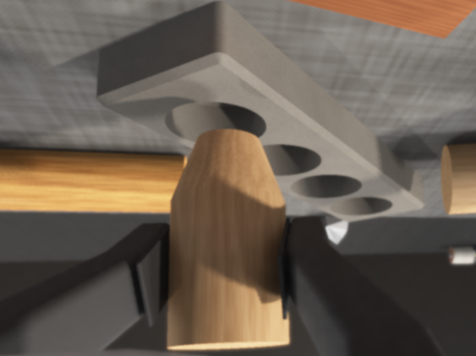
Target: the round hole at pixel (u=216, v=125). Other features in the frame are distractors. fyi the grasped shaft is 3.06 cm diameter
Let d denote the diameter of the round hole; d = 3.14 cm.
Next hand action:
Move the grasped shaft 3.6 mm left and 19.6 mm away from the camera. Then guide it straight in.

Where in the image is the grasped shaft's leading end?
(229, 142)

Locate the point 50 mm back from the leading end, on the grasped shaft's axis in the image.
(229, 320)

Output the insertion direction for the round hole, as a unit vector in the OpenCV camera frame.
[-0.05, -0.98, 0.20]

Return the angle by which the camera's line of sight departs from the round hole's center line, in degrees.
65°

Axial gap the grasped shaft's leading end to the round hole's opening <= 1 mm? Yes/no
No

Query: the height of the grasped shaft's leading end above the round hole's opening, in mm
14.2 mm

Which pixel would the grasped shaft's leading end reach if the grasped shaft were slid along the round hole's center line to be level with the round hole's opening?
(229, 96)
